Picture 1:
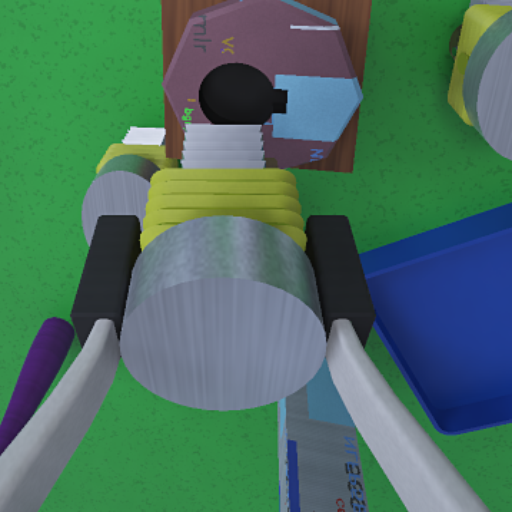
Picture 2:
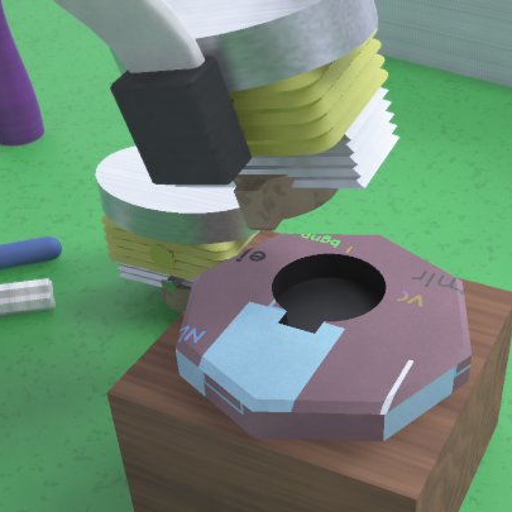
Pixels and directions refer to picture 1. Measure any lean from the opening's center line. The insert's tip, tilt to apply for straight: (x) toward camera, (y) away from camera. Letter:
y
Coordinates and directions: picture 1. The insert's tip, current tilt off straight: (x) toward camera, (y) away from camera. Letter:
x
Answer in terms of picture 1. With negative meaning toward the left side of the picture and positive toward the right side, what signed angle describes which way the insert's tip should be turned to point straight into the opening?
+7°
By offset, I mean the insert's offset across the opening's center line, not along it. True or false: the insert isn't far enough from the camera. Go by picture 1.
False
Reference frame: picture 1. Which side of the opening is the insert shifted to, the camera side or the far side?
The far side, 9 mm.
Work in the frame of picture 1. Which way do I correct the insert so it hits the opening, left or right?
right
